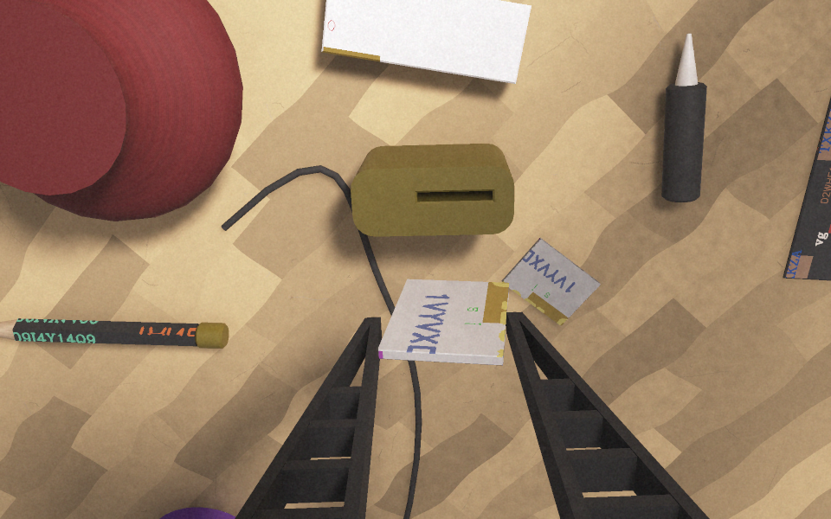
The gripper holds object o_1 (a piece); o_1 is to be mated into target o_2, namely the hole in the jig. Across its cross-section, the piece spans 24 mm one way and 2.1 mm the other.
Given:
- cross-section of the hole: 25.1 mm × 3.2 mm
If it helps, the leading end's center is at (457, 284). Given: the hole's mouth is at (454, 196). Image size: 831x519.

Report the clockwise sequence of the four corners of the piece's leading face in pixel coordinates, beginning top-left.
(407, 278), (509, 282), (509, 290), (407, 286)
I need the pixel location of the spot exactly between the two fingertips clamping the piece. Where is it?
(443, 324)
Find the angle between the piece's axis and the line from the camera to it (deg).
27 degrees
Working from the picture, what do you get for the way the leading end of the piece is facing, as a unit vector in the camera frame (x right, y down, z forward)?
[0.16, -0.39, 0.91]
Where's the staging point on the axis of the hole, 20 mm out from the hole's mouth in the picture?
(455, 215)
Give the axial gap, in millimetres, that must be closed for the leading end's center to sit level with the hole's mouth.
67.3 mm
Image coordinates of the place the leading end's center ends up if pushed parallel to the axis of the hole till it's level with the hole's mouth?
(455, 202)
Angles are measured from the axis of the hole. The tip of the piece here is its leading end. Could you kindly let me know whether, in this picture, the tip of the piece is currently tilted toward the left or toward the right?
The tip is tilted toward the right.
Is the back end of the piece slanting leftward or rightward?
It slants leftward.
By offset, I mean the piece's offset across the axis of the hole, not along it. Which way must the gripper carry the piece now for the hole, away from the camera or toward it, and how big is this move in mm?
Toward the camera, 2.0 mm.
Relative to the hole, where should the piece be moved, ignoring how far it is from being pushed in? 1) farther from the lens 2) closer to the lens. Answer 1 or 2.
2
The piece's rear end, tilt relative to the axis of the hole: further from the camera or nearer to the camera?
Further
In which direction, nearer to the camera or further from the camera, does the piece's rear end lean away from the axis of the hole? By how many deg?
Further, 2 degrees
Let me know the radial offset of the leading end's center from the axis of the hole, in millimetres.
2.0 mm
